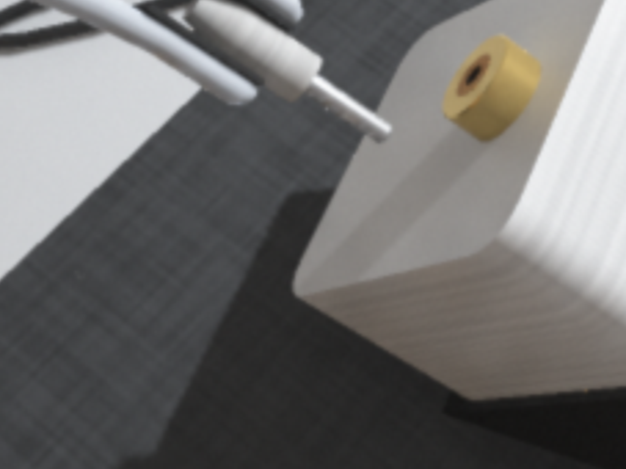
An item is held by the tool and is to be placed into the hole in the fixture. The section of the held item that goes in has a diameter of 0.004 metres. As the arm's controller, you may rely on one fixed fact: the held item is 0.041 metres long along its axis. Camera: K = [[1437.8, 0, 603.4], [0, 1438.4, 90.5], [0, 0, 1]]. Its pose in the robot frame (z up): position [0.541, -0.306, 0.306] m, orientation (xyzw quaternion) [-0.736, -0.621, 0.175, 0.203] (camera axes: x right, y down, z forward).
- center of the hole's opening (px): [473, 75]
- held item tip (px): [386, 135]
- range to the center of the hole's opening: 26.3 cm
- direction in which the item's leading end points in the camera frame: [0.73, 0.55, 0.41]
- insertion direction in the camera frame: [0.73, 0.55, 0.41]
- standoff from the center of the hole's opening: 7 mm
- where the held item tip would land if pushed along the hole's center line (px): [416, 155]
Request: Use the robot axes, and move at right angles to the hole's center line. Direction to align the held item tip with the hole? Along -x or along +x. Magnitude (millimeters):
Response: 11 mm -x
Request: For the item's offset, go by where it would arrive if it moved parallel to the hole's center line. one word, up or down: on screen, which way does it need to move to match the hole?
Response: up
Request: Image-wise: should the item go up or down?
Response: Up
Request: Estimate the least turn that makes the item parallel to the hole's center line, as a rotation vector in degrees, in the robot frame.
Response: [0, 0, 0]
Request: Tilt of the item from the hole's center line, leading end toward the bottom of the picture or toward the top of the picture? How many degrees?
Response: 0°
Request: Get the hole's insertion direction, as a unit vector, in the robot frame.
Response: [0.37, 0.67, -0.64]
